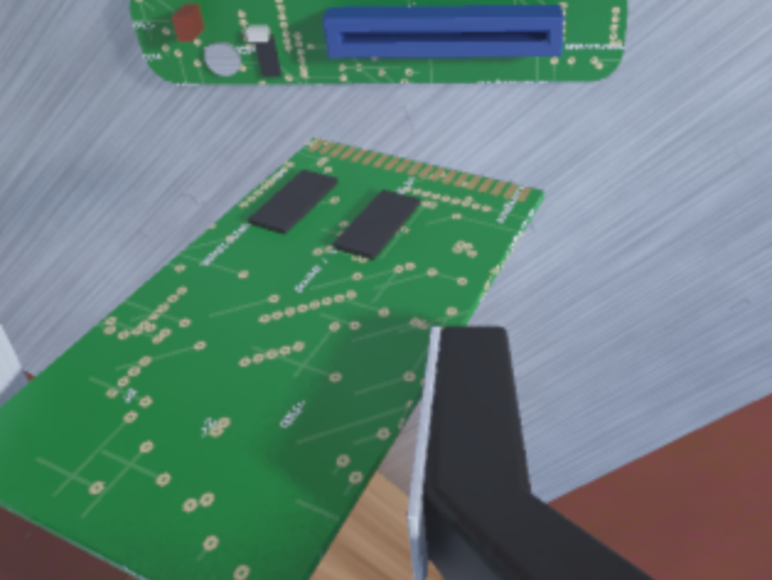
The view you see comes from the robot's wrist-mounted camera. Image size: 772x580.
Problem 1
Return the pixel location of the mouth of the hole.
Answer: (443, 38)
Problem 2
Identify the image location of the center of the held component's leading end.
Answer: (423, 165)
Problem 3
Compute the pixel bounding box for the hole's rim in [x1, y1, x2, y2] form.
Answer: [340, 33, 547, 44]
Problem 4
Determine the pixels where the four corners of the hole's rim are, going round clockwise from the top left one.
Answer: (340, 35), (547, 33), (546, 42), (341, 44)
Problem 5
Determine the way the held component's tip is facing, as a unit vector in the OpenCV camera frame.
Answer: [0.40, -0.57, 0.71]
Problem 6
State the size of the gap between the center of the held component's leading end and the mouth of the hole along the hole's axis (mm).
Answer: 39.2 mm
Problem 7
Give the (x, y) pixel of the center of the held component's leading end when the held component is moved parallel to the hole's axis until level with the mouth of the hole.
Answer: (441, 60)
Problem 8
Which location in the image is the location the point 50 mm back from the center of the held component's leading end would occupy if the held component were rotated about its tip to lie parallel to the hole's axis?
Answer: (378, 432)
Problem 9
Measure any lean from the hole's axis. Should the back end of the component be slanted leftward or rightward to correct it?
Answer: It should be slanted rightward.
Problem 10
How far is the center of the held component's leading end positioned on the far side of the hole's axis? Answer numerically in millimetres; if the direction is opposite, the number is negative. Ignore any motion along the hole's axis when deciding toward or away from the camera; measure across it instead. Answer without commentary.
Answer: +4.7
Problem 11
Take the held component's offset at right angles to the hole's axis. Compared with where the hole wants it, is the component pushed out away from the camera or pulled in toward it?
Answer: Pushed out
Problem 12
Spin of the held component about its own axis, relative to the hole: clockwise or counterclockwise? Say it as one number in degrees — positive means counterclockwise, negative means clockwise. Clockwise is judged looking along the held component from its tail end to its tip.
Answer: 0
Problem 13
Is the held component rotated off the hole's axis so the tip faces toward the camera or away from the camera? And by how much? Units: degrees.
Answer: toward, 6 degrees
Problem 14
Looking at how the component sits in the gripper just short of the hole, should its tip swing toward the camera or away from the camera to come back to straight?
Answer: Its tip should swing 6° away from the camera.
